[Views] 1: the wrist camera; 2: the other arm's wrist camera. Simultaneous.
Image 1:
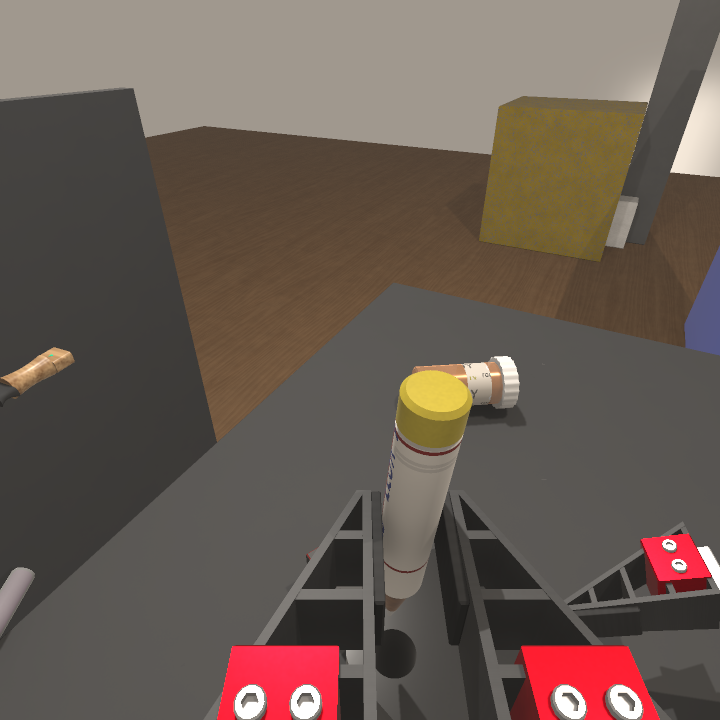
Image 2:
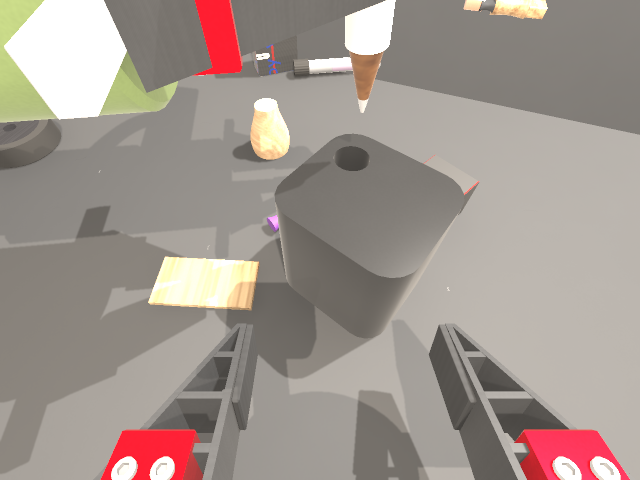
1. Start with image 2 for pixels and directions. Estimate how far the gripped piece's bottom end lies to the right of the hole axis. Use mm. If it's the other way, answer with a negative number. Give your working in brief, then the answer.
Bottom at [362, 111], hole at [351, 158]
Gap along the axis ≈ 19.5 mm
Pushed straight in, it lands at [356, 154]
Its miss has a component of 3.7 px to the right
Scale that way ≈ 2.55 px/mm
Offset = 3.7 / 2.55 = 1.5 mm
Answer: 1.5
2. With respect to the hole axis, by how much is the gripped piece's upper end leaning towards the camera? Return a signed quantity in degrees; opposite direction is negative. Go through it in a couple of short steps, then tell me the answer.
Bottom at [362, 111]
20 mm back along its center line: [366, 54]
If it were straight, that would be at [370, 52]
The difference has a component of 2.4 px nearer to the camera
At about 1.7 px/mm, that's 2.4 / 1.7 = 1.4 mm
Its upper end leans asin(1.4 / 20) = 4° that way, so its bottom points further from the camera
Answer: 4
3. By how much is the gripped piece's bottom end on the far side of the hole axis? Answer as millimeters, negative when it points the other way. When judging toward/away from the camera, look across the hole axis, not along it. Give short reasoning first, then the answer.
Image 2: bottom at [362, 111], hole at [351, 158]
Image 1: bottom at [389, 613], hole at [393, 652]
Let g be the gap along the axis, d the offset away from image 2's camera, and s the offset to the right in image 2
s ≈ 1.4 mm
In image 2 it looks 16.0 mm out along the axis: 0.75 g + 0.67 d = 16.0
In image 1 it looks -2.0 mm across the axis (right is positive): -0.99 d + 0.12 s = -2.0
Solving: g = 19.4 mm, d = 2.2 mm
Answer: 2.2
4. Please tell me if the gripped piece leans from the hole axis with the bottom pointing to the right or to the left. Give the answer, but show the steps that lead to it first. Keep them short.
Bottom at [362, 111]
20 mm back along its center line: [366, 54]
If it were straight, that would be at [370, 52]
The difference has a component of 4.0 px to the left
At about 3.41 px/mm, that's 4.0 / 3.41 = 1.2 mm
Its upper end leans asin(1.2 / 20) = 3° that way, so its bottom points to the right
Answer: right
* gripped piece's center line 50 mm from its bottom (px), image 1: [410, 515]
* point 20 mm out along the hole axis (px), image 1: [396, 619]
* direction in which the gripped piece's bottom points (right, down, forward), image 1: [-0.05, 0.78, 0.63]
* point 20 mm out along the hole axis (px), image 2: [357, 113]
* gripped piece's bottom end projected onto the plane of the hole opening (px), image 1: [387, 646]
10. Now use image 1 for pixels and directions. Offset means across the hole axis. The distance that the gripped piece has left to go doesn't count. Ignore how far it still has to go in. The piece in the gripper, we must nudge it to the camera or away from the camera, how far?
To the camera, 1.7 mm.
